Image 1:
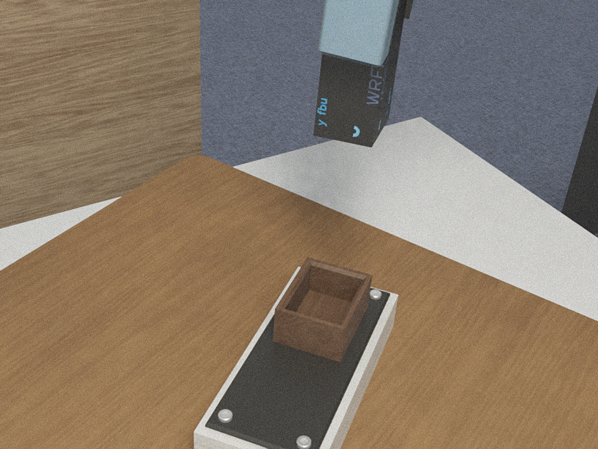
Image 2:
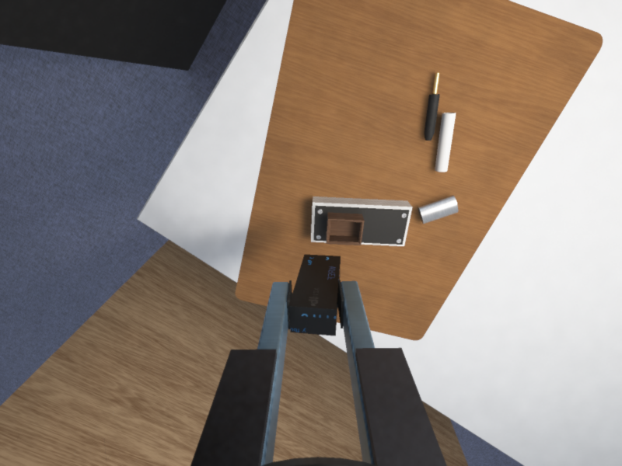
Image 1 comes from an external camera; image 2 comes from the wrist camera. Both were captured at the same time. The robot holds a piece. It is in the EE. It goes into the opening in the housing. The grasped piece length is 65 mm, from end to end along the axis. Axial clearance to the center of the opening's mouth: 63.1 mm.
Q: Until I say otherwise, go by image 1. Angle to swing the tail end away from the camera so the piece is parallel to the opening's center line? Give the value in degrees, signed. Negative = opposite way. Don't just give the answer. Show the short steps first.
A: Tip at (352, 127)
20 mm back along its center line: (358, 77)
If it were straight, that would be at (357, 79)
The difference has a component of 2.3 px further from the camera
At about 1.17 px/mm, that's 2.3 / 1.17 = 2.0 mm
Its tail end leans asin(2.0 / 20) = 6° that way, so its tip points nearer to the camera
Answer: -6

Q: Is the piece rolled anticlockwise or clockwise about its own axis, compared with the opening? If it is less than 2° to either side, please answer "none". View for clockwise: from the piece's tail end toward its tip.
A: anticlockwise

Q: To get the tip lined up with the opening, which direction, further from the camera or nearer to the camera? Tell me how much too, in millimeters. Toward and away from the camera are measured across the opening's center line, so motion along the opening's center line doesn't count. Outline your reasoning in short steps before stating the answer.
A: Image 1: tip at (352, 127), opening at (325, 291)
Image 2: tip at (322, 266), opening at (344, 232)
Let g be the gap along the axis, d the offset away from image 1's camera, and s the offset to the right in image 1
s ≈ 4.1 mm
In image 1 it looks 63.4 mm out along the axis: 0.77 g + 0.64 d - 0.01 s = 63.4
In image 2 it looks -23.3 mm across the axis (right is positive): -1.0 d - 0.03 s = -23.3
Solving: g = 63.1 mm, d = 23.2 mm
Answer: nearer, 23.2 mm
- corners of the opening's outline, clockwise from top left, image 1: (311, 262), (363, 277), (339, 322), (284, 306)
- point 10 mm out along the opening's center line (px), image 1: (326, 272)
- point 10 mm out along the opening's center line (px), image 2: (345, 236)
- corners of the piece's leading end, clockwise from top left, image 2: (304, 254), (340, 256), (339, 278), (305, 276)
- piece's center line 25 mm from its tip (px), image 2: (319, 284)
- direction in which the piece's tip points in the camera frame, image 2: [0.13, -0.44, 0.89]
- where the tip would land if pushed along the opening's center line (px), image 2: (322, 233)
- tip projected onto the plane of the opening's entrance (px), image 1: (338, 257)

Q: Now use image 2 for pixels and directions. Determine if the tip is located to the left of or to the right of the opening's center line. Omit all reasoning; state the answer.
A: left

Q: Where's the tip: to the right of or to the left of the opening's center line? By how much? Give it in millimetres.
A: left, 23.5 mm
